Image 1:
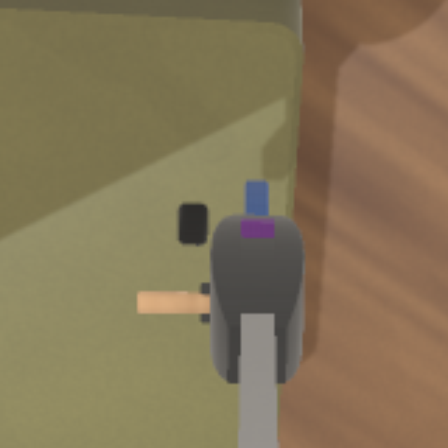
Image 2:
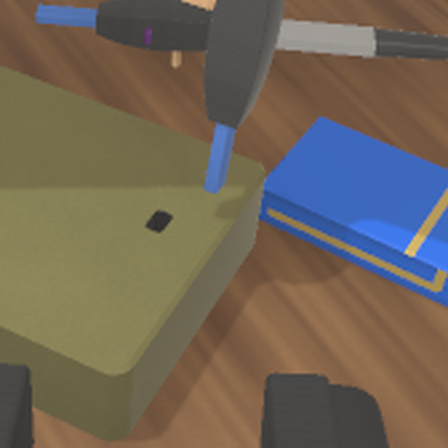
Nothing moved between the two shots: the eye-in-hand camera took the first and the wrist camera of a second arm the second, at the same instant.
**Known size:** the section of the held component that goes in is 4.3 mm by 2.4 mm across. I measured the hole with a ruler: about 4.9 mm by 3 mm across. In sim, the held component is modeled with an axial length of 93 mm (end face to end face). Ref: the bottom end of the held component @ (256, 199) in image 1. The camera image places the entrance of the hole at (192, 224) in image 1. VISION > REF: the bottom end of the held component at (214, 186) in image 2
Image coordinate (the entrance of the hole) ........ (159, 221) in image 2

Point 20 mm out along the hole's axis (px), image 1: (185, 320)
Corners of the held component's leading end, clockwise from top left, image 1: (245, 179), (268, 179), (268, 219), (244, 219)
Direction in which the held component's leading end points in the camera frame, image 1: [-0.02, -0.34, 0.94]
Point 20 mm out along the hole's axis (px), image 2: (166, 127)
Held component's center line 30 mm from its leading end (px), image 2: (247, 17)
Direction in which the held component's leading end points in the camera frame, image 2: [-0.13, 0.78, 0.61]
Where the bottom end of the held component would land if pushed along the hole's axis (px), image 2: (211, 212)
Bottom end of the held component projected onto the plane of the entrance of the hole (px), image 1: (256, 173)
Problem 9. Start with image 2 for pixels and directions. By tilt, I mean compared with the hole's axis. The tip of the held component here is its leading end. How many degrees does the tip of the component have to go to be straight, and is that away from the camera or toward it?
9°, away from the camera
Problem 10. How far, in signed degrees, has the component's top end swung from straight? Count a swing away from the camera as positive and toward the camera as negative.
+9°
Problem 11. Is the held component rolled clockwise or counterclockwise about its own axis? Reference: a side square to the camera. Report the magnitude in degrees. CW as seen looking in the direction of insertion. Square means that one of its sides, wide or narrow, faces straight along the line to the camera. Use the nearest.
Unclear from this view: somewhere between 32° clockwise and 3° counterclockwise. A closer look or another angle would help.
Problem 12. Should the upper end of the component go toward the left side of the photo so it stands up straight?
Yes
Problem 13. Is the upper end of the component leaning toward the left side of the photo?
No
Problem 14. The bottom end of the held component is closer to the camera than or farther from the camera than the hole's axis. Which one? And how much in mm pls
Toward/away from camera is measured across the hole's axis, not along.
Farther, 3.4 mm
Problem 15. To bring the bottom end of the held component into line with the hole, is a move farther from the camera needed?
No
